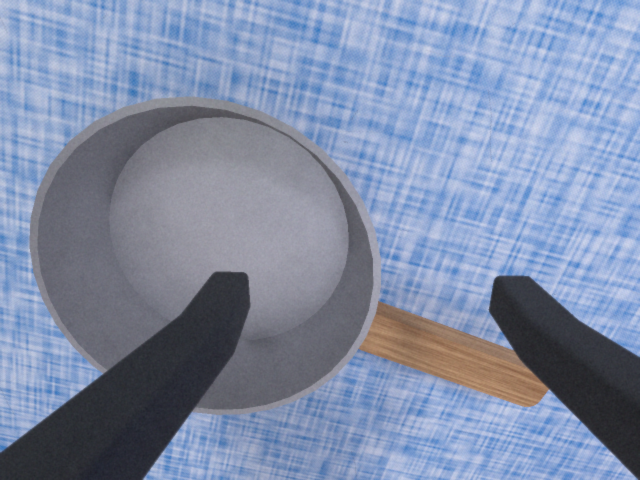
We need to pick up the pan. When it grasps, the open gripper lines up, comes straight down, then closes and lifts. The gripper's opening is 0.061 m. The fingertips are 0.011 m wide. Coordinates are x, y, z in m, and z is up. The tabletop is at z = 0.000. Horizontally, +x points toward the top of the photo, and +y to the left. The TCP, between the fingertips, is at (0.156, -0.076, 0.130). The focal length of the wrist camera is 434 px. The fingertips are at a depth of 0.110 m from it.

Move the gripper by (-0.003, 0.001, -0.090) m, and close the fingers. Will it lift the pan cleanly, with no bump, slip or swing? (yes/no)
no

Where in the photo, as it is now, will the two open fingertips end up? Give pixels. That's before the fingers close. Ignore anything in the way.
(284, 199) and (420, 201)

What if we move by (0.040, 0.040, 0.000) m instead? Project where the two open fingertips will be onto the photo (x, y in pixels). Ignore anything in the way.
(60, 130) and (334, 131)

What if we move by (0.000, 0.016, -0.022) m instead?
(208, 256) and (410, 258)
